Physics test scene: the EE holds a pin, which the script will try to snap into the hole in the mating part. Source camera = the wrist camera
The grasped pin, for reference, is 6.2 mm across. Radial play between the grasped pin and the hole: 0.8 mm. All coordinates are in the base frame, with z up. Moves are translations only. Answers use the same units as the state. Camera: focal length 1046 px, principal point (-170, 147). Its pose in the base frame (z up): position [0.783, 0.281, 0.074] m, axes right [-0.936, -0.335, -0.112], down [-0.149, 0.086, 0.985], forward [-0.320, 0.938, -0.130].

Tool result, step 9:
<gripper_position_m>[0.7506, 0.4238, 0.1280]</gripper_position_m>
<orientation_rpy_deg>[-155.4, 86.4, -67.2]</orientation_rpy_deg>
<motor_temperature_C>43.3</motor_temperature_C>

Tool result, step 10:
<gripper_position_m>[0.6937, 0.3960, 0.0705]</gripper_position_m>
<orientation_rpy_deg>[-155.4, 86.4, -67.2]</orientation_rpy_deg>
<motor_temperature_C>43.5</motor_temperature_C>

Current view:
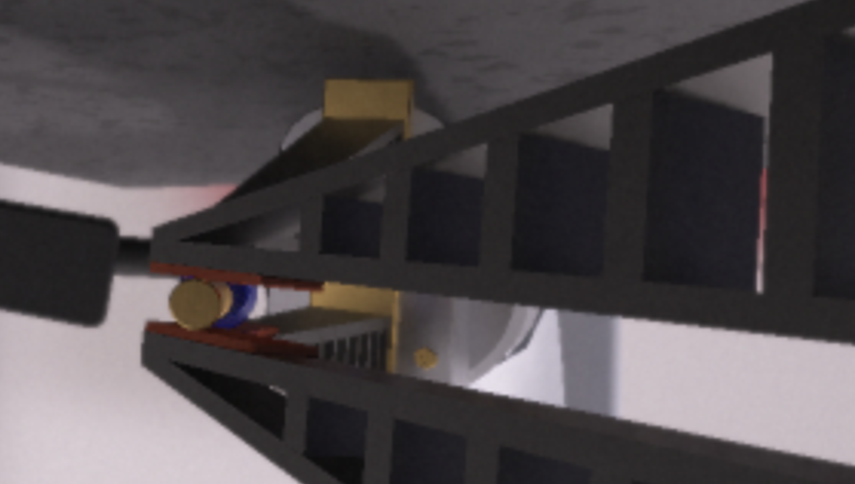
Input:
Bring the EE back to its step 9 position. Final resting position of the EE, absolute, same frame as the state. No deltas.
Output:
[0.7506, 0.4238, 0.1280]
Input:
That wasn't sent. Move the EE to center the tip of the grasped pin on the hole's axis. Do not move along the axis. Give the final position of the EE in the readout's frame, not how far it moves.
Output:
[0.6934, 0.3957, 0.0699]
